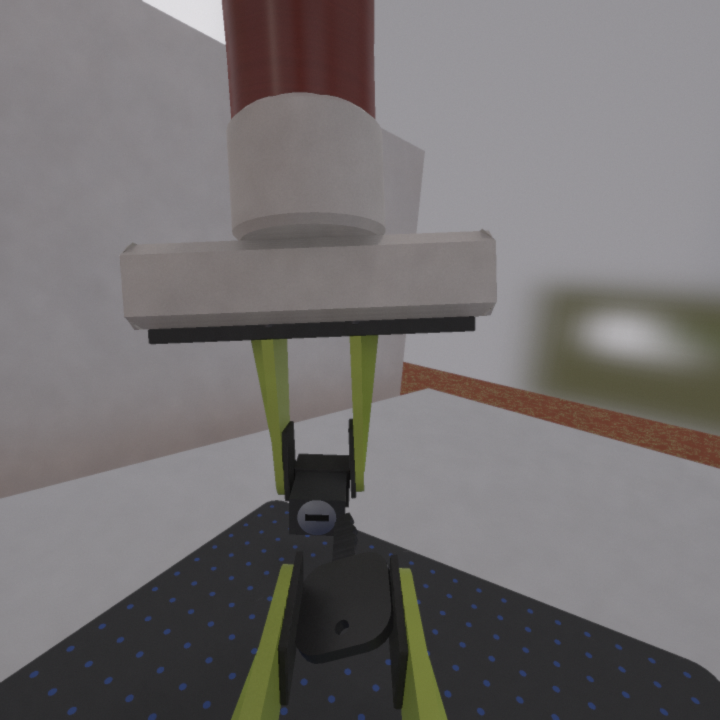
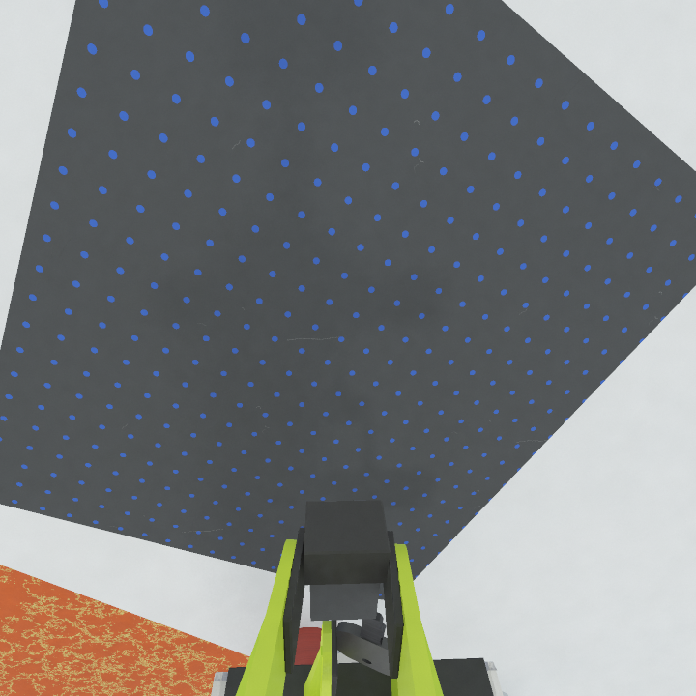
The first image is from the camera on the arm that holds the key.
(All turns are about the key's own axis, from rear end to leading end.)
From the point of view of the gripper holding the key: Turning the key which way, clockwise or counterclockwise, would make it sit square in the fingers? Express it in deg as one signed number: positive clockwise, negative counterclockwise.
22

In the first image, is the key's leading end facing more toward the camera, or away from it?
Away

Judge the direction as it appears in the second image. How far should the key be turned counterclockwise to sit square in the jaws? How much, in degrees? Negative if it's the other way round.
22

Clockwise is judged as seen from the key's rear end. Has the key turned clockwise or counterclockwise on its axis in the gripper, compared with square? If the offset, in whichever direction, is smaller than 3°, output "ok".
Counterclockwise

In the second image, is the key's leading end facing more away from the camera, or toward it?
Toward

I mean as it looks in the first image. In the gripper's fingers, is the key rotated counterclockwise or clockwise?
Counterclockwise
